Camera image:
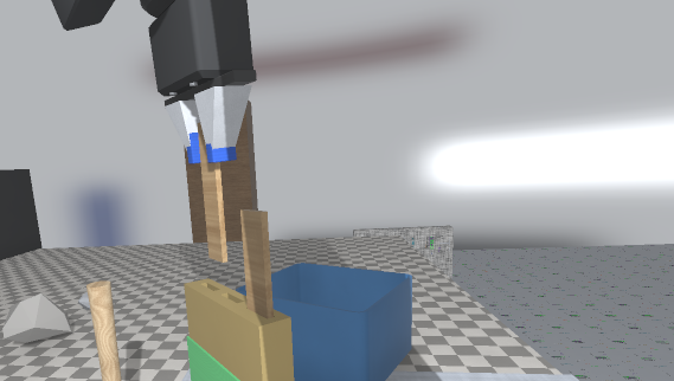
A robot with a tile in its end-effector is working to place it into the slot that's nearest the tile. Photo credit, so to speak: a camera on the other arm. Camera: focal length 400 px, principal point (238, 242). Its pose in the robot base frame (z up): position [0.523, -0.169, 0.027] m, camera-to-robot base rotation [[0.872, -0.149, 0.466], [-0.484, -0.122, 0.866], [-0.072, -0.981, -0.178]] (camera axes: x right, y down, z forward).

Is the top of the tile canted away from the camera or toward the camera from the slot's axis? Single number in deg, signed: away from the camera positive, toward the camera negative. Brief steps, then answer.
If it were straight, the tile would be seen about 78° from end-on
It's seen about 78° from end-on
Its top leans 78 - 78 = 0°
Answer: 0
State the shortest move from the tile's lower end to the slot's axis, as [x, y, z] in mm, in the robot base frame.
[-8.5, -1.0, 0.0]
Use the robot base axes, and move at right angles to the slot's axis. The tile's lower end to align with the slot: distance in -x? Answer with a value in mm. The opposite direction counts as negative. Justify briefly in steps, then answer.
Move right ≈ -7.3 mm, along [0.91, -0.41, 0.00]
Move away from the camera ≈ -4.5 mm, along [0.41, 0.91, 0.00]
x: -7.3 × 0.91 + -4.5 × 0.41 = -8.5 mm
Answer: 8.5
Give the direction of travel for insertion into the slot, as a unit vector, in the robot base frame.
[0.00, 0.00, -1.00]
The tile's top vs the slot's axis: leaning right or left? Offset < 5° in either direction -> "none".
none
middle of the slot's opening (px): (210, 286)
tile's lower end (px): (218, 259)
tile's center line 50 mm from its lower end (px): (212, 189)
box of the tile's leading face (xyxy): [209, 257, 227, 262]
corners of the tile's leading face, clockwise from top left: (209, 258), (213, 257), (227, 261), (222, 262)
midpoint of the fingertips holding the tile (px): (211, 161)
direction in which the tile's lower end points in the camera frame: [0.07, 0.98, 0.18]
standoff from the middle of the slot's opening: 17.9 mm
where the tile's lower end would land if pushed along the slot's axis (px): (220, 283)
